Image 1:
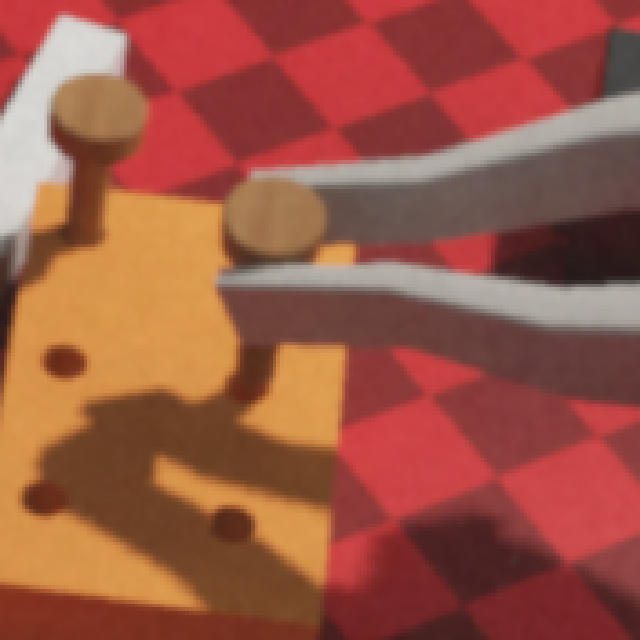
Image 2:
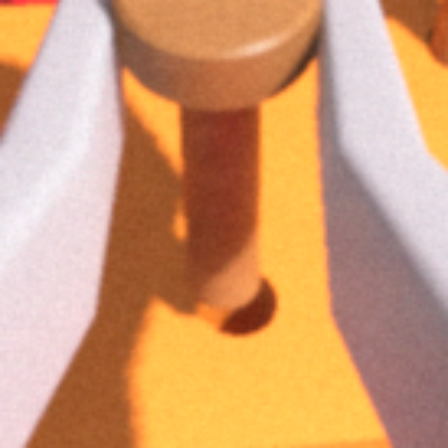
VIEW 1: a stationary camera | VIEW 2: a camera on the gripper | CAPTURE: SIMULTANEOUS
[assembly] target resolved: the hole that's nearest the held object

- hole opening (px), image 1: (247, 386)
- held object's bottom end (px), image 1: (255, 372)
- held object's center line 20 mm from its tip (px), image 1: (264, 297)
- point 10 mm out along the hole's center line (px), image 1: (254, 345)
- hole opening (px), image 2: (236, 300)
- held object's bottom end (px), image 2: (223, 278)
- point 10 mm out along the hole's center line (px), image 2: (247, 243)
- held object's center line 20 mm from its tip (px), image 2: (220, 147)
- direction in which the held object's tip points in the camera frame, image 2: [0.00, 0.71, 0.71]
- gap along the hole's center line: 5.7 mm
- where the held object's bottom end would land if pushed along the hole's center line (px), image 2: (218, 310)
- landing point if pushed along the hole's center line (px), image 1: (251, 395)
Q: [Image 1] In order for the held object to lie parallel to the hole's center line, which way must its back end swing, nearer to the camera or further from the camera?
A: further
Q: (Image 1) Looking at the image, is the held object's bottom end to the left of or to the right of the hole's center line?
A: right
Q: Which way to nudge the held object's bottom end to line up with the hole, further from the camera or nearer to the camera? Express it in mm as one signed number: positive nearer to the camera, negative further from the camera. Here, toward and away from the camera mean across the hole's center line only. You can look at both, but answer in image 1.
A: -2.0
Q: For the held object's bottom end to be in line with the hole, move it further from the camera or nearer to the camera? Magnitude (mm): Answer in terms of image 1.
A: 2.0 mm further
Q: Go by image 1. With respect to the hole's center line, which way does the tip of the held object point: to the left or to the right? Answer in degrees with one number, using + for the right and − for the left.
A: 2
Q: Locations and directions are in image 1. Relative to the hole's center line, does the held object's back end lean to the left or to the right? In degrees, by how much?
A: 2° left
